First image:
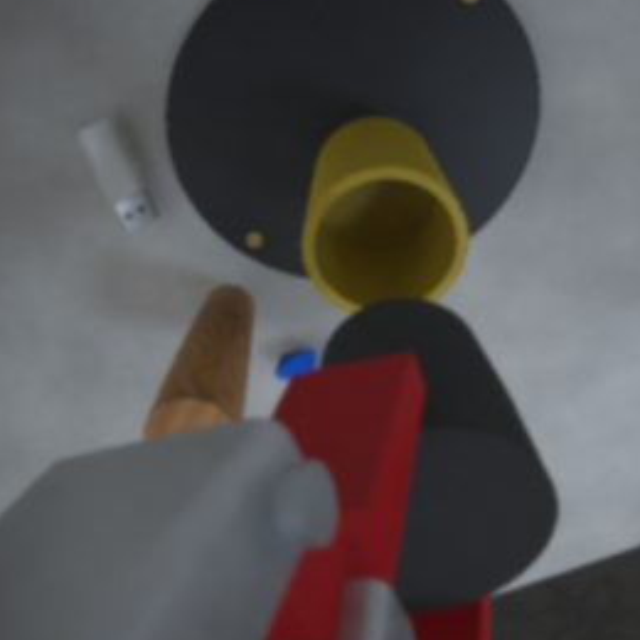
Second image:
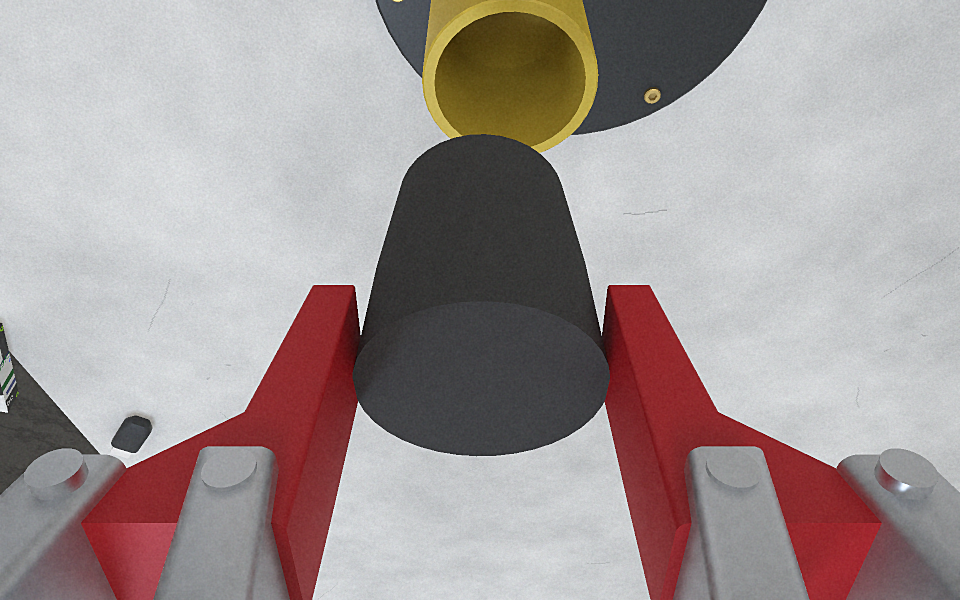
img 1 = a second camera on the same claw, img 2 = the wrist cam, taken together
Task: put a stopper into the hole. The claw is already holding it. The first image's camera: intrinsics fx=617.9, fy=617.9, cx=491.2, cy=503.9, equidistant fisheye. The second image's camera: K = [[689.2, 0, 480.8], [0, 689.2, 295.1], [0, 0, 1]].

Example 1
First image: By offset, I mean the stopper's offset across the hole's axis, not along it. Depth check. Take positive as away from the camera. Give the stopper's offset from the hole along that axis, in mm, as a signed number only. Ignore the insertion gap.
+6.4

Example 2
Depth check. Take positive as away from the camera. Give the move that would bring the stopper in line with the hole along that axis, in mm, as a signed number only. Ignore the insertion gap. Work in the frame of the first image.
-6.4

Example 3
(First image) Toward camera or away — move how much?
6.4 mm toward the camera.

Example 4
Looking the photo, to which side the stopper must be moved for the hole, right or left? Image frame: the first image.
Right
